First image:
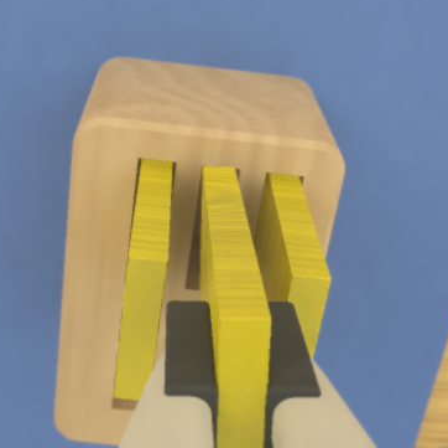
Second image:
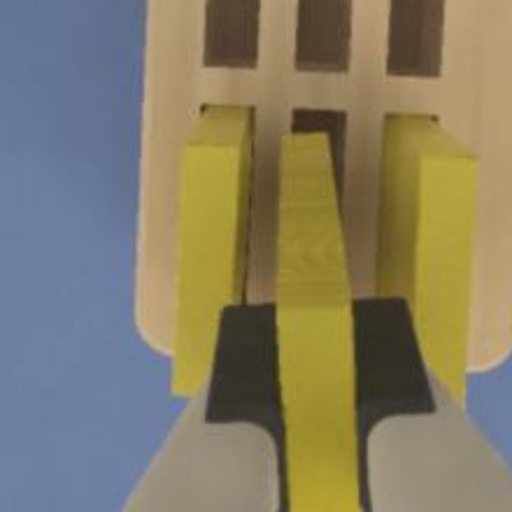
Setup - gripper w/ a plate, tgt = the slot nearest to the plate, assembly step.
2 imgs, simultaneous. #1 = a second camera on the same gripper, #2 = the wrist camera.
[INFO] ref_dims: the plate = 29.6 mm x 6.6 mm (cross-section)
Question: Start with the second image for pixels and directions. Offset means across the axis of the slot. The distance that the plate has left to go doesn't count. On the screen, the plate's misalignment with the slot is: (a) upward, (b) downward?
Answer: (b) downward

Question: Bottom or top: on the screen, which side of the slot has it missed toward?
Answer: bottom

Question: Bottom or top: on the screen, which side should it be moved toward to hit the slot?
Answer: top

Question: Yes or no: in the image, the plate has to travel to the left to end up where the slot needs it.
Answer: No

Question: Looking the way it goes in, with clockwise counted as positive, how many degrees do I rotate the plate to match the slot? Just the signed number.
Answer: +6

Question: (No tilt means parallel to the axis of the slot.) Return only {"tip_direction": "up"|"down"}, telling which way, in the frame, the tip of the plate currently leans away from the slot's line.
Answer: {"tip_direction": "up"}

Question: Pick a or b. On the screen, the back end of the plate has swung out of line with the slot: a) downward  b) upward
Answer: a
